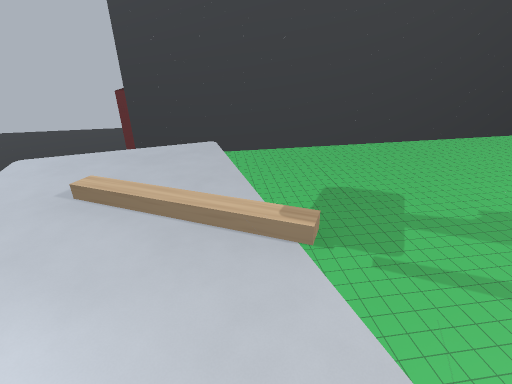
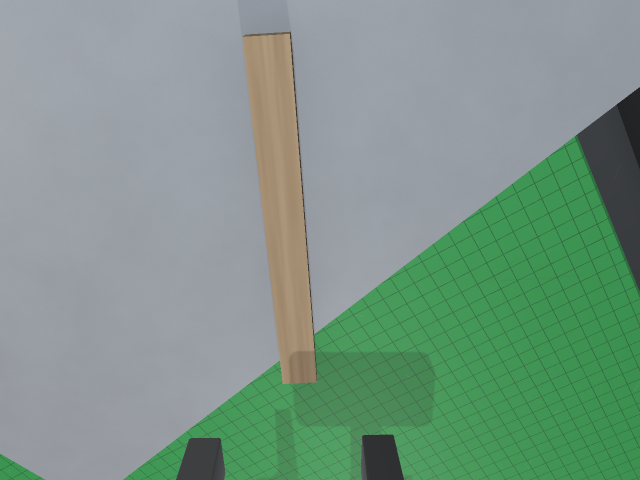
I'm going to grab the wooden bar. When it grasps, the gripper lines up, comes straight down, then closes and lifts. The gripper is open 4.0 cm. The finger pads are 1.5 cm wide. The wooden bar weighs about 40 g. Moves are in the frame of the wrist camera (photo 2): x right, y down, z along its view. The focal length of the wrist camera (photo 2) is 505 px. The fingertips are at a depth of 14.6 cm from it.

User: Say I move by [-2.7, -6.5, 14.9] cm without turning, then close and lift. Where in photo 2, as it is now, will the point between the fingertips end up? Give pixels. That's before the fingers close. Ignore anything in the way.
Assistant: [259, 236]

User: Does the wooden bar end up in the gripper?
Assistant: No

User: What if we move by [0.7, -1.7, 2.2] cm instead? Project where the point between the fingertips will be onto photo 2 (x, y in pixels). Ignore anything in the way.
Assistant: [317, 377]
